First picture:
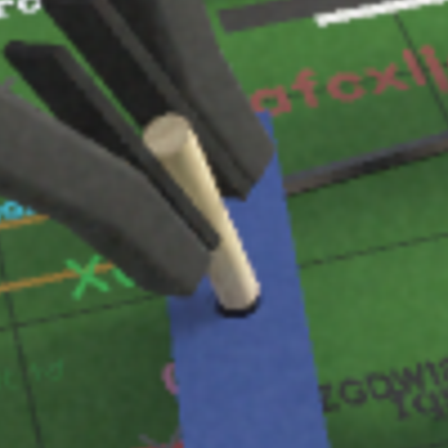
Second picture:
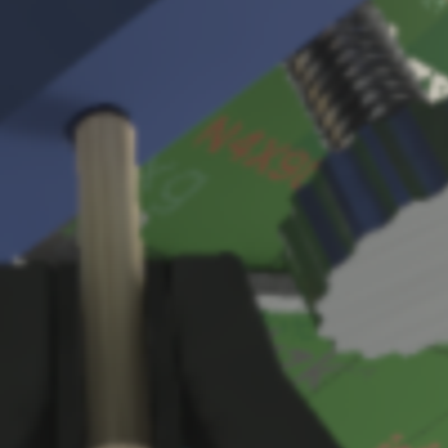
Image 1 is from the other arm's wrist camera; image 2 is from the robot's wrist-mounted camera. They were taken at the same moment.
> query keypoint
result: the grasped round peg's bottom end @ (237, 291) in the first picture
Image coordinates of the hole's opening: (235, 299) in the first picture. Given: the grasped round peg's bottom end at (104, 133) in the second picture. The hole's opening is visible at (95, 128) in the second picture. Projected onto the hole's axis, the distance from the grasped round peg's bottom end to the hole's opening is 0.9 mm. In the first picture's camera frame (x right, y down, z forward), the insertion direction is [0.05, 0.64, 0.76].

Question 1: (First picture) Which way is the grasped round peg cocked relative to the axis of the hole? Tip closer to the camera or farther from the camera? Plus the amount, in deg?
farther, 12°

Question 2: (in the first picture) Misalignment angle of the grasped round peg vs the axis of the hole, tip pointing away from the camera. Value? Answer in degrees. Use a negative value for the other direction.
12
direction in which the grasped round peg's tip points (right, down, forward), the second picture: [-0.08, -0.76, 0.65]
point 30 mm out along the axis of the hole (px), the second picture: (198, 377)
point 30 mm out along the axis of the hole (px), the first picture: (225, 134)
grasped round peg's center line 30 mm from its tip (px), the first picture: (183, 169)
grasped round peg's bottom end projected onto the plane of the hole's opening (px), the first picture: (238, 295)
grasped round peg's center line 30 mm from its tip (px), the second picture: (116, 389)
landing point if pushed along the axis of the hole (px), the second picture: (102, 127)

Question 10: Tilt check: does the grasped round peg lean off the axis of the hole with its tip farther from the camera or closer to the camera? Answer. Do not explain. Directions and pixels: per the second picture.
farther
